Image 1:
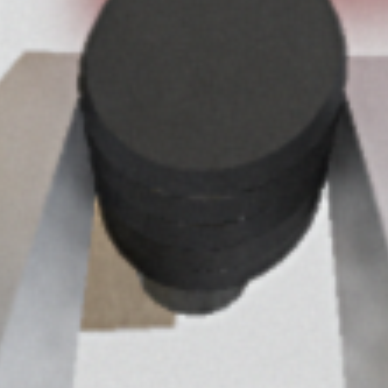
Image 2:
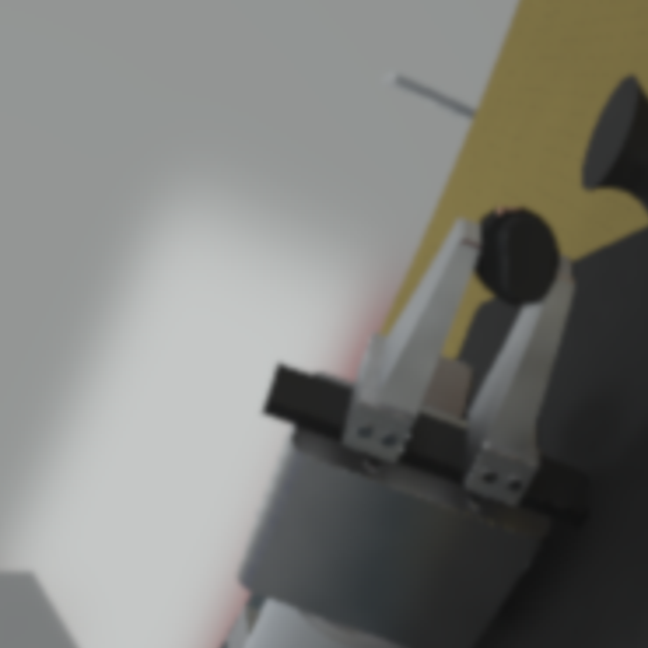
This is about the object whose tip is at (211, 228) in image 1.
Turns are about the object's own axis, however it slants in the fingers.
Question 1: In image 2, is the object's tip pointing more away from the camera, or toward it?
toward
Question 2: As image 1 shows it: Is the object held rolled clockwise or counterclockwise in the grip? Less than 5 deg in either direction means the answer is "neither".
clockwise
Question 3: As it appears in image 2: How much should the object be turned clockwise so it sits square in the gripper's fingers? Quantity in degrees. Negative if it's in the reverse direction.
+20.4
